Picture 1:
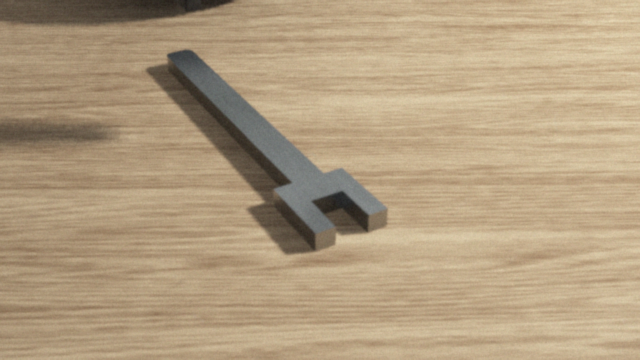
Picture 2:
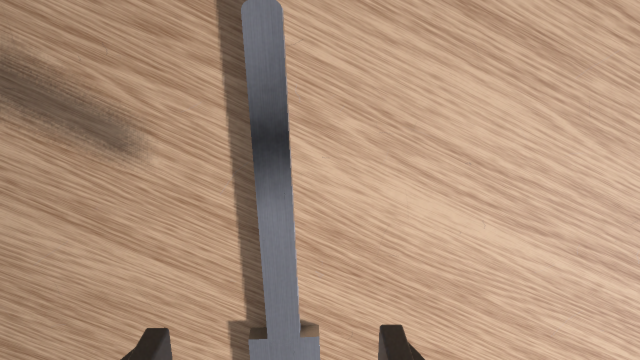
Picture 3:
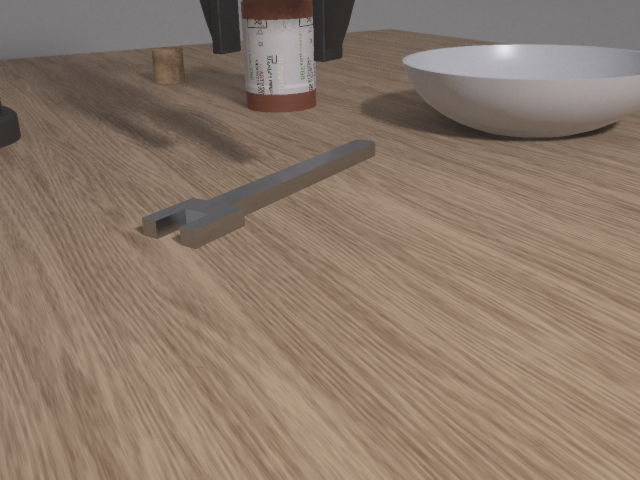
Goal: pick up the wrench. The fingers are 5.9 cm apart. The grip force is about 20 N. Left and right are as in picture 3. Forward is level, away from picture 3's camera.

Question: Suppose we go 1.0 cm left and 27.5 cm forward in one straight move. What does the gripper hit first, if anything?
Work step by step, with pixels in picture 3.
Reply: Path of the gripper's tip: (275, 55) to (282, 15)
Height above the table: 7.4 cm to 7.4 cm
After 20.5 cm, a finger hits the bottle at (256, 19).
Answer: The bottle
